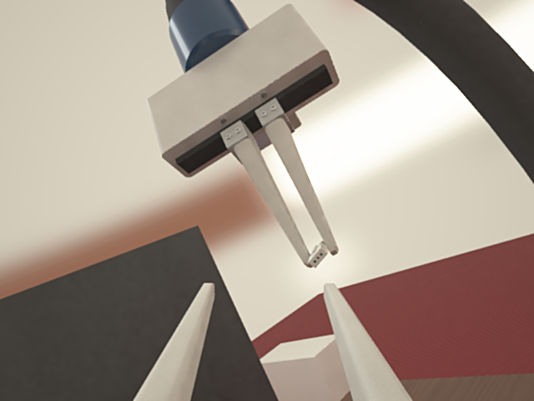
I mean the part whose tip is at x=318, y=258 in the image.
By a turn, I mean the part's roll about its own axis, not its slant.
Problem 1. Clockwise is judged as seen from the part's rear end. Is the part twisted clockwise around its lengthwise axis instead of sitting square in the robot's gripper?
yes
